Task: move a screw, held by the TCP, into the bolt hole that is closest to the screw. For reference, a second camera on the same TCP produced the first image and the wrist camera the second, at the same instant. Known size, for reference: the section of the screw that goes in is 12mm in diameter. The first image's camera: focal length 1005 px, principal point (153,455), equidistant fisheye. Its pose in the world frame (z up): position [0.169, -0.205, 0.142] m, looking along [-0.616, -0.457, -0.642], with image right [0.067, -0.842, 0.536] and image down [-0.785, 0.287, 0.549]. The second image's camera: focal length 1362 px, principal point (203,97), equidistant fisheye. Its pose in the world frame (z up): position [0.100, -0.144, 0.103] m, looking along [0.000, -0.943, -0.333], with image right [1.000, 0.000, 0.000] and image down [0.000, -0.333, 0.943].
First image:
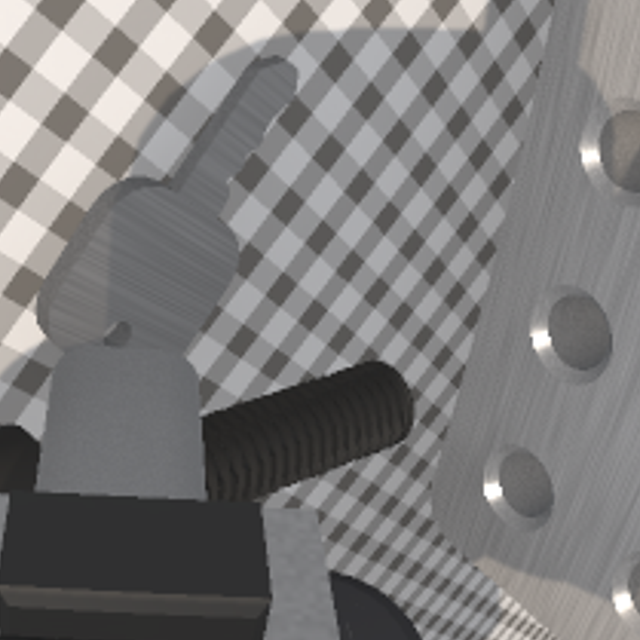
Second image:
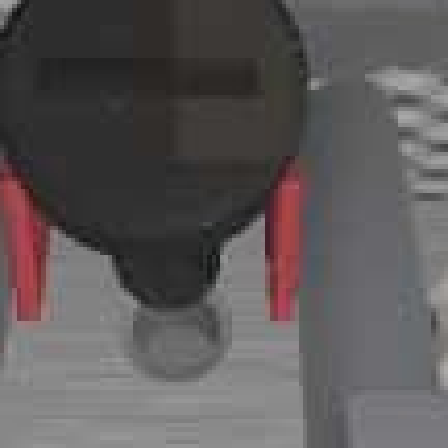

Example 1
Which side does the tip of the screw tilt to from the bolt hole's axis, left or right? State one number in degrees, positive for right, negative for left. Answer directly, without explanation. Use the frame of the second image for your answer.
0
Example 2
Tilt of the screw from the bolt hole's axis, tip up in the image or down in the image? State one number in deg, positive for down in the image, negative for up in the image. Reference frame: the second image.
0
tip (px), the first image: (385,401)
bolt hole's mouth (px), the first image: (570,335)
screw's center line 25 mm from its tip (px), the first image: (235,455)
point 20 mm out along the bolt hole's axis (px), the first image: (493,363)
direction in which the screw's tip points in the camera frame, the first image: [0.84, -0.29, 0.46]
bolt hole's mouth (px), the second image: (175,326)
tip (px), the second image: (167,261)
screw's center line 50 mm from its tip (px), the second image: (152,120)
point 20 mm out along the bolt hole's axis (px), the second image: (172,299)
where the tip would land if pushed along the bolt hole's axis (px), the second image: (175,324)
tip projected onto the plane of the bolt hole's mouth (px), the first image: (569,334)
